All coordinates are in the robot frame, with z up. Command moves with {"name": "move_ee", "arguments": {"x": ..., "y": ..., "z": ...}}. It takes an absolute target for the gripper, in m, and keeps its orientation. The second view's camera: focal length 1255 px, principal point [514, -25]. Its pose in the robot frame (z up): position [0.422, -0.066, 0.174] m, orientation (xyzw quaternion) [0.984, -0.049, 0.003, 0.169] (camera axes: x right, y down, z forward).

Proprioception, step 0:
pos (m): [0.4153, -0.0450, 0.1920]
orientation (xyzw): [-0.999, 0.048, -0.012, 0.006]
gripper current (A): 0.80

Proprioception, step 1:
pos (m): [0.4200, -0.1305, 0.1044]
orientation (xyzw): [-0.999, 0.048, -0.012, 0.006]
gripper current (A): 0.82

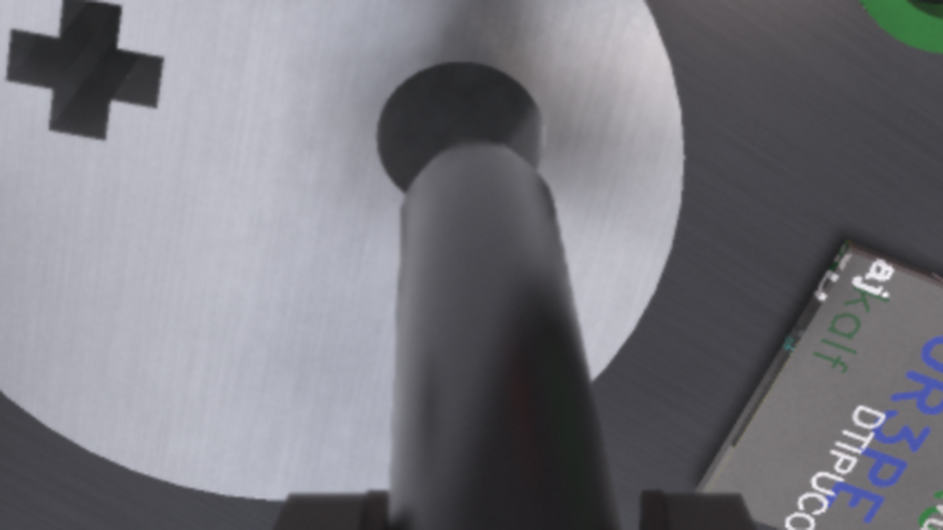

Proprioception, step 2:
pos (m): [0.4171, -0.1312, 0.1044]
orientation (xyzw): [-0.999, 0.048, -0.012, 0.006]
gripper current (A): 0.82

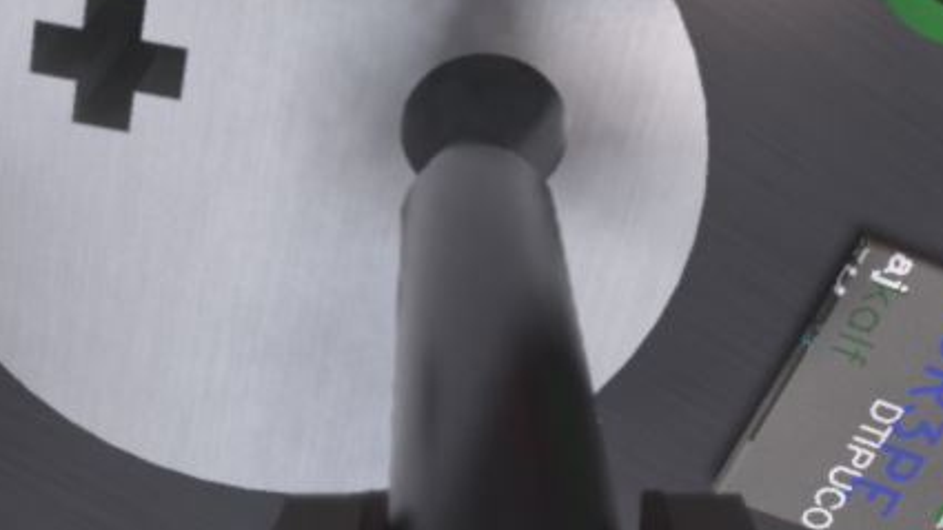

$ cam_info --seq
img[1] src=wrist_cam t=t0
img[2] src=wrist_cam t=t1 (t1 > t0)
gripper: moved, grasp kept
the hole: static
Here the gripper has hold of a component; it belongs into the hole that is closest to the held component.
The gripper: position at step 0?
[0.4153, -0.0450, 0.1920]
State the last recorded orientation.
[-0.999, 0.048, -0.012, 0.006]
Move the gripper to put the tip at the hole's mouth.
{"name": "move_ee", "arguments": {"x": 0.4182, "y": -0.1313, "z": 0.0929}}
